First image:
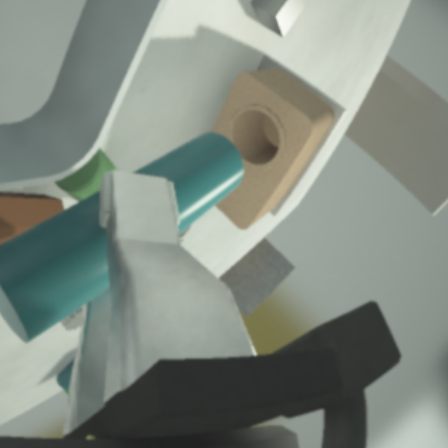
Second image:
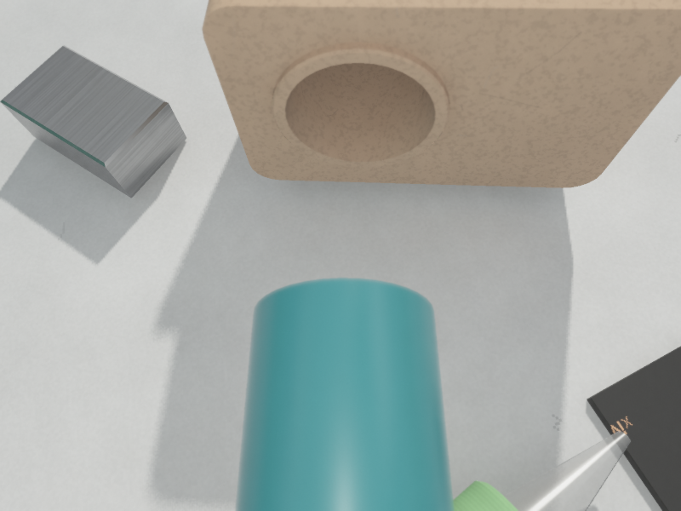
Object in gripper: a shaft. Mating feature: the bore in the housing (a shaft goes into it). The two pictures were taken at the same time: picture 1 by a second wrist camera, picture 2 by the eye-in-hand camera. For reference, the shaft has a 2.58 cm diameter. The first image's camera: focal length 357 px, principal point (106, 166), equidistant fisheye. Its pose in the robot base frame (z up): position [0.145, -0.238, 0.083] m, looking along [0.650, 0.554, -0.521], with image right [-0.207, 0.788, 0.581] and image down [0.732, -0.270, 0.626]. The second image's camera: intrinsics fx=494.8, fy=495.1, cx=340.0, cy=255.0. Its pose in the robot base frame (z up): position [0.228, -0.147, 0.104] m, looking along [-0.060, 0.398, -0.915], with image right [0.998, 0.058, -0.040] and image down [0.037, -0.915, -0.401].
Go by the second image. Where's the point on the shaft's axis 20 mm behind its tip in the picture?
(344, 467)
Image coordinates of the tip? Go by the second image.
(343, 318)
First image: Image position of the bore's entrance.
(255, 137)
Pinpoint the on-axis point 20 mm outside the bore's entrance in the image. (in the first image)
(233, 147)
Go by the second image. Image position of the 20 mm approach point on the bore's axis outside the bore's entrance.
(354, 215)
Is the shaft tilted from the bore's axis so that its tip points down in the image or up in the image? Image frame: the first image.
Up
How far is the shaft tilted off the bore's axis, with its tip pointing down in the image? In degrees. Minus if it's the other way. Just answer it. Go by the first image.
-7
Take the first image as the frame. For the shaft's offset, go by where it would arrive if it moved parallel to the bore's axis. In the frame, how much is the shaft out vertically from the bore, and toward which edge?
2.9 mm, toward the bottom edge
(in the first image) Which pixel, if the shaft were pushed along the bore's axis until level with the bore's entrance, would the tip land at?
(261, 141)
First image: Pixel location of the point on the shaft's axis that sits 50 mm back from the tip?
(128, 221)
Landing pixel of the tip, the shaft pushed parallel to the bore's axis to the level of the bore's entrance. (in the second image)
(355, 104)
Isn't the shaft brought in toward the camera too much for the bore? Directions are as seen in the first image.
Yes
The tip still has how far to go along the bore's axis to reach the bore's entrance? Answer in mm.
38.8 mm
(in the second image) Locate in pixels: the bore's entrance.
(359, 119)
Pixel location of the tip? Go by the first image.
(215, 162)
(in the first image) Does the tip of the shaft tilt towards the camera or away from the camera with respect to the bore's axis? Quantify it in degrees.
0 degrees
